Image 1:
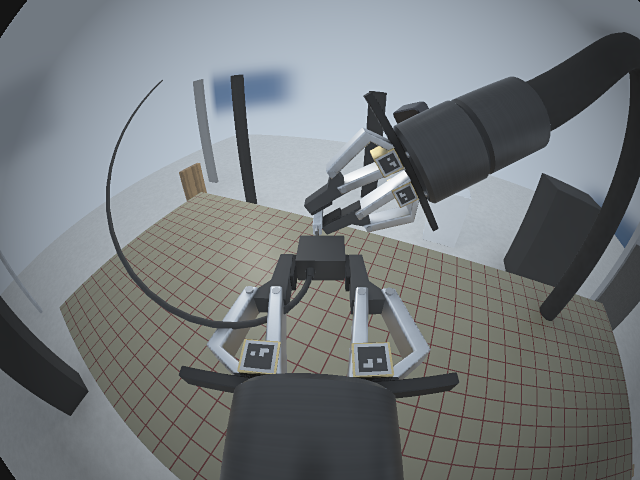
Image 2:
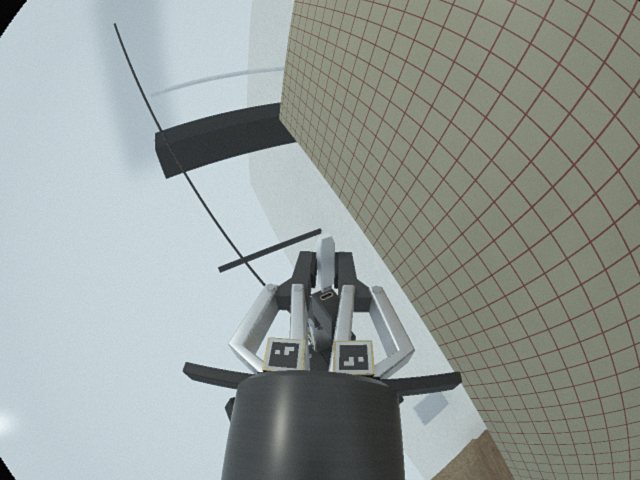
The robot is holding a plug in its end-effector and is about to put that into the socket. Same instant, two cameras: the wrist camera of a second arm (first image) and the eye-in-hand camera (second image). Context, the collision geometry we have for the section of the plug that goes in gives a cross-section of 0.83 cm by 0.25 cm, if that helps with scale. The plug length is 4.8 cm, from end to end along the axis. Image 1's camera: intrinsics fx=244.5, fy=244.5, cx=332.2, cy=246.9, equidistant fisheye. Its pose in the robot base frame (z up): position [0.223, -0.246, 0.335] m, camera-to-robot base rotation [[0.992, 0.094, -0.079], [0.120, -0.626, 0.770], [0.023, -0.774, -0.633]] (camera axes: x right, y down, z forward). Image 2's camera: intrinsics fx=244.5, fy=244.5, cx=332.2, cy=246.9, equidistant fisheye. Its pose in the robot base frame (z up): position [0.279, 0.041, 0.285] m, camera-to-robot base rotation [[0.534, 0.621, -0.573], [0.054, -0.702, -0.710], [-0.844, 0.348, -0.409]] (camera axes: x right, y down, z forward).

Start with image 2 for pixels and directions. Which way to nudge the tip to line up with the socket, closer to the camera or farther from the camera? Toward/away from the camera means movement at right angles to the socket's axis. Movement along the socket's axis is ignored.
Farther
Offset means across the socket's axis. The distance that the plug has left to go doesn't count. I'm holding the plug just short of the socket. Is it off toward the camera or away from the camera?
It's off toward the camera.
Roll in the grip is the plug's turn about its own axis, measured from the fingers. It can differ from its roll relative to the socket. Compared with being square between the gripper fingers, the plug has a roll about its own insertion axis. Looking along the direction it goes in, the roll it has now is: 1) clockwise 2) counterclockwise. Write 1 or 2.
2
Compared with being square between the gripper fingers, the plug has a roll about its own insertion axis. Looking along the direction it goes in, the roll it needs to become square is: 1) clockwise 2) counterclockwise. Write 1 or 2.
1
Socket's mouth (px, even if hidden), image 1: (313, 244)
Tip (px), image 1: (316, 235)
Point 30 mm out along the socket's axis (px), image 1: (315, 221)
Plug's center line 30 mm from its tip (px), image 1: (318, 214)
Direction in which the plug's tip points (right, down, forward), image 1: [0.00, 0.62, -0.78]
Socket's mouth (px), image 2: (326, 296)
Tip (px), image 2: (326, 289)
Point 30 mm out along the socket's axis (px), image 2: (325, 267)
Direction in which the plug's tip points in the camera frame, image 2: [0.00, 0.77, 0.63]
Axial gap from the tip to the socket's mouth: 9.4 mm
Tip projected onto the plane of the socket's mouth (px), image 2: (326, 298)
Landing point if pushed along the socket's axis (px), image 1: (315, 243)
